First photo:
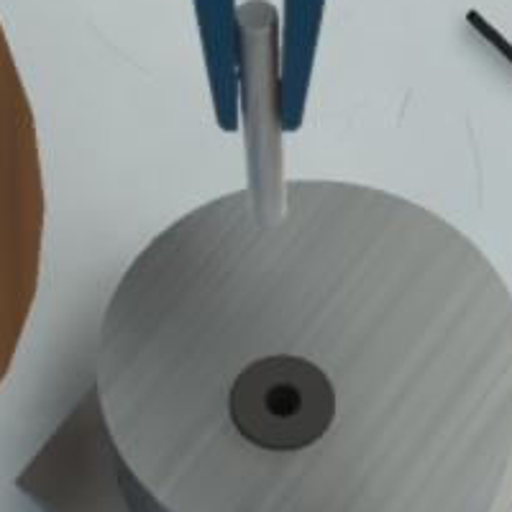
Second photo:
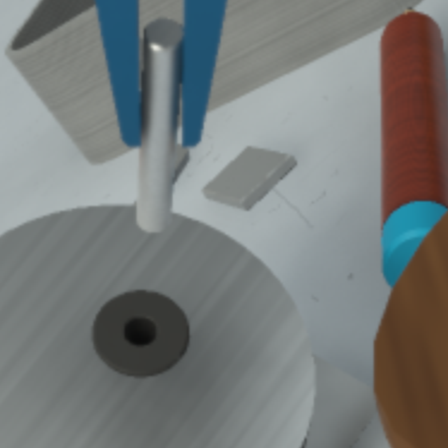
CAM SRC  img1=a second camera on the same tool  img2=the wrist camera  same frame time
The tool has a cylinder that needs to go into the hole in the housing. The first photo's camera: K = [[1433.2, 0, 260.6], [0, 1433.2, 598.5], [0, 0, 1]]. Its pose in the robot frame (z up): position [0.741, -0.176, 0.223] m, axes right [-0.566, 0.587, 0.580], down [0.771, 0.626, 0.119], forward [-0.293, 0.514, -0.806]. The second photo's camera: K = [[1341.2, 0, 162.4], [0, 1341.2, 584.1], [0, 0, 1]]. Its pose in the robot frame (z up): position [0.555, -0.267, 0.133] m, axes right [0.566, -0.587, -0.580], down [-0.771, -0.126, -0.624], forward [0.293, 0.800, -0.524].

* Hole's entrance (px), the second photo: [140, 330]
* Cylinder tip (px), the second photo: [153, 219]
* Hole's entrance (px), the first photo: [282, 399]
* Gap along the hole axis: 3.87 cm
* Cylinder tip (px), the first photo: [267, 213]
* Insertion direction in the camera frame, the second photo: [0.00, 0.36, 0.93]
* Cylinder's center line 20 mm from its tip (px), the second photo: [159, 121]
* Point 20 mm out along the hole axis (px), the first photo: [284, 330]
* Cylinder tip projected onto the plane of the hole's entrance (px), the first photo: [266, 365]
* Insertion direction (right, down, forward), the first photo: [0.00, 0.36, 0.93]

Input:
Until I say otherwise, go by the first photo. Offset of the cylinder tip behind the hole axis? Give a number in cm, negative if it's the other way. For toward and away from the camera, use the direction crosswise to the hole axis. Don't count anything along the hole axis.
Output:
0.60

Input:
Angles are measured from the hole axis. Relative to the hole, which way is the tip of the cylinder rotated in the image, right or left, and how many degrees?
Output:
Right, 2 degrees

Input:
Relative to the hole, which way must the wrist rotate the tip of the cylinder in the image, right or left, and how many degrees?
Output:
Left, 2 degrees
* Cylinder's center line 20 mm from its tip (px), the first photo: [261, 109]
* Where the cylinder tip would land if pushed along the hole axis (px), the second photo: [155, 362]
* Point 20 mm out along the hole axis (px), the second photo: [138, 261]

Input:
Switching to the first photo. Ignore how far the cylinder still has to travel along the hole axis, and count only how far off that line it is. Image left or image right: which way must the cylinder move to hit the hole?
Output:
Image right

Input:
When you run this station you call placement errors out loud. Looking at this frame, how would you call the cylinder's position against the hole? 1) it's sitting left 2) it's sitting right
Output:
1

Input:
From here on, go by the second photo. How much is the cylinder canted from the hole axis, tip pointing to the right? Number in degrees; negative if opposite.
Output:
-2
